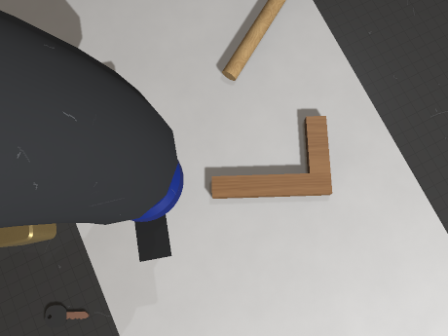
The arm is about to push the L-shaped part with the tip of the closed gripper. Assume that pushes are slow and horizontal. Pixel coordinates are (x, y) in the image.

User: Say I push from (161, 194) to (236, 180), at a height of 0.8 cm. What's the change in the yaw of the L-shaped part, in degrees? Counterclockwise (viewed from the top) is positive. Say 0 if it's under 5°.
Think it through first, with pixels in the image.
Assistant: In the image, it goes mostly right.
The center of mass is at (286, 172).
The push's line passes through the center of mass.
Pushing right, through the center of mass, slides it with almost no turn.
Answer: 0
